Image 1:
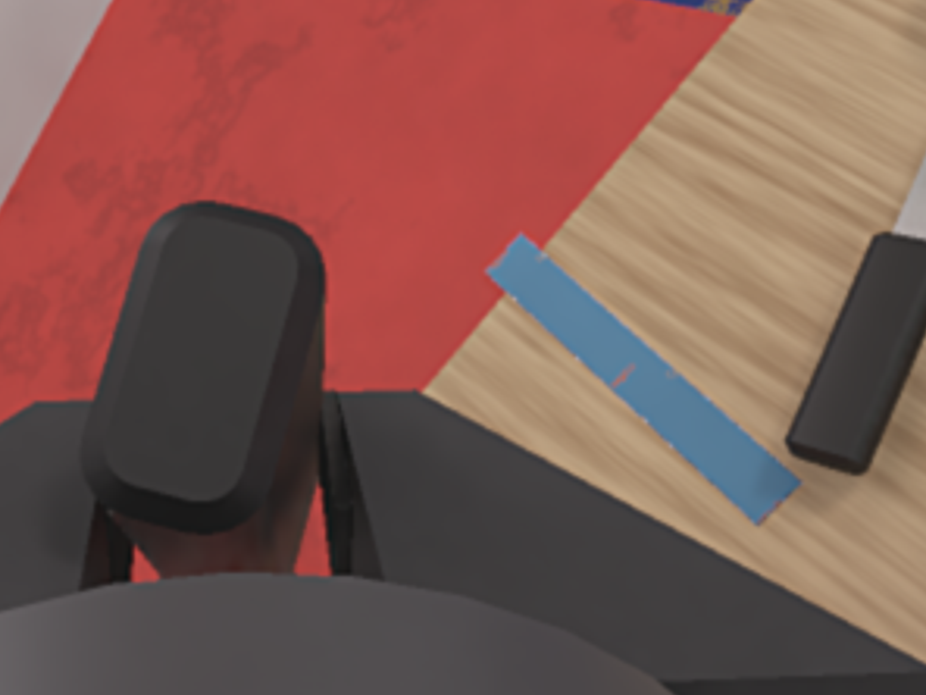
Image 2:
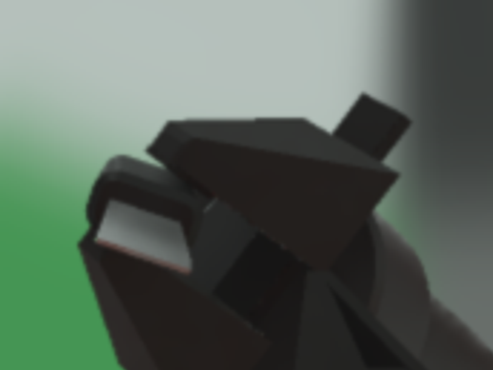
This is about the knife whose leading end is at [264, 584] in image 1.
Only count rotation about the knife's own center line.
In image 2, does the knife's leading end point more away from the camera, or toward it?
Toward
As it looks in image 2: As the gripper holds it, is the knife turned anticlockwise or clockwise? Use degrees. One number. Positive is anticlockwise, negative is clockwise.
17
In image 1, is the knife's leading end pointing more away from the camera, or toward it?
Away
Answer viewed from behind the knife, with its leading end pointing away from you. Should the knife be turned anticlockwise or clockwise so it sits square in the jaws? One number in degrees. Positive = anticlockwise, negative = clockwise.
17
